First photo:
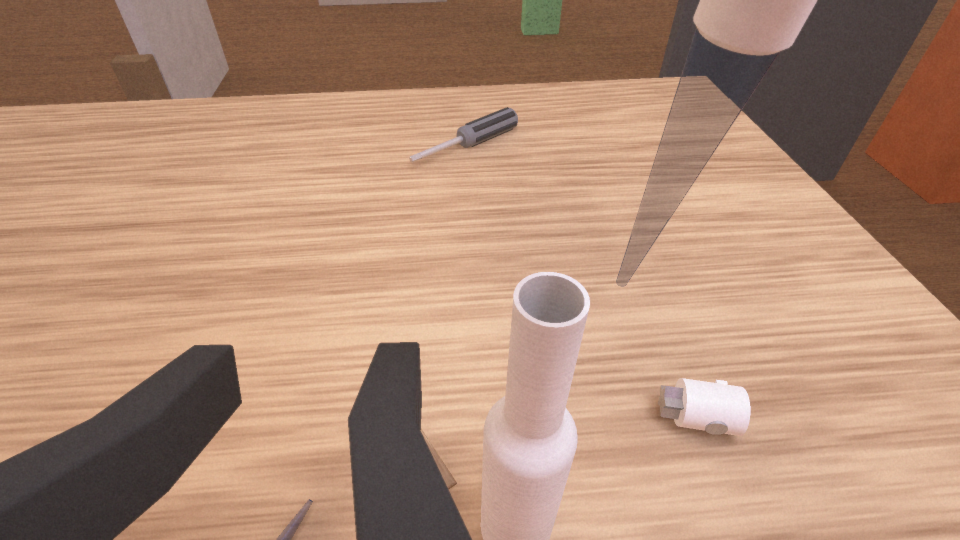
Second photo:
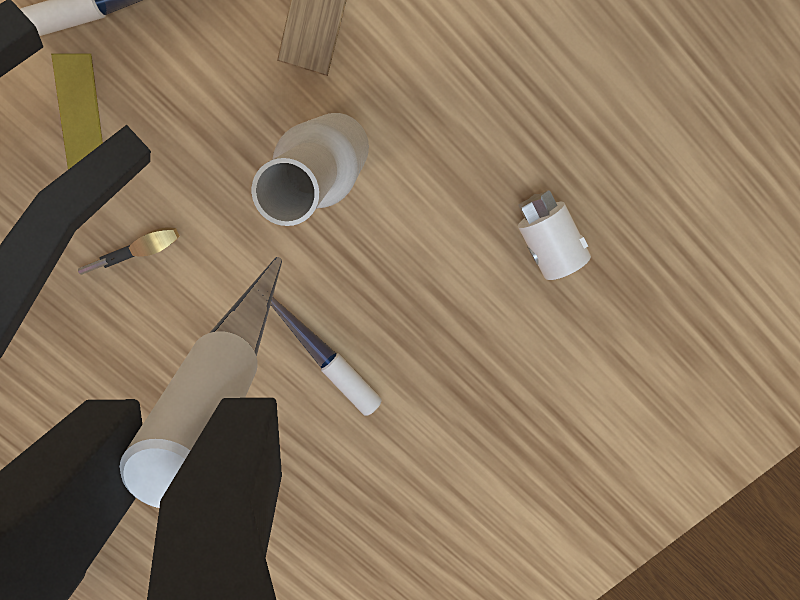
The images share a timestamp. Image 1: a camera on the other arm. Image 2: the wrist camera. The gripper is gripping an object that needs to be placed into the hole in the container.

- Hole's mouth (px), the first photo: x=551, y=298
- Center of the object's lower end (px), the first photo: x=621, y=282
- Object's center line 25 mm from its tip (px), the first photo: x=662, y=196
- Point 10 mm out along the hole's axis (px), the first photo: x=555, y=269
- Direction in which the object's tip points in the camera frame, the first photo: [-0.07, 0.65, 0.76]
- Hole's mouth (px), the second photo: x=285, y=192
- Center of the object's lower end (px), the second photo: x=277, y=260
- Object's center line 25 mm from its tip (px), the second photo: x=257, y=298
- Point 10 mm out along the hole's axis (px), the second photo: x=279, y=197
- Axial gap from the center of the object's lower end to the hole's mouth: 16 mm
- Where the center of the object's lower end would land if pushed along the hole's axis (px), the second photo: x=287, y=247
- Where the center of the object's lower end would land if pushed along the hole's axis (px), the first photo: x=607, y=329

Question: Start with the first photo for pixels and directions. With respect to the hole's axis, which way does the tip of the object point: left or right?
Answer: Left

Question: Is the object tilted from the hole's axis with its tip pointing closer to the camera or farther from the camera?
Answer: Farther

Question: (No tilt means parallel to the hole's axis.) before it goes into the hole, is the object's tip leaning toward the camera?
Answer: no

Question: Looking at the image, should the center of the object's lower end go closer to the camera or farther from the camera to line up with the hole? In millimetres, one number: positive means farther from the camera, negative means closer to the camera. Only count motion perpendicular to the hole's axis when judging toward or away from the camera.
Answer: 6

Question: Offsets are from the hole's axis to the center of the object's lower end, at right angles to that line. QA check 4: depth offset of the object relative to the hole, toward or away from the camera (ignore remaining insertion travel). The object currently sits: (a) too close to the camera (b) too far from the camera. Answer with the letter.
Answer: a
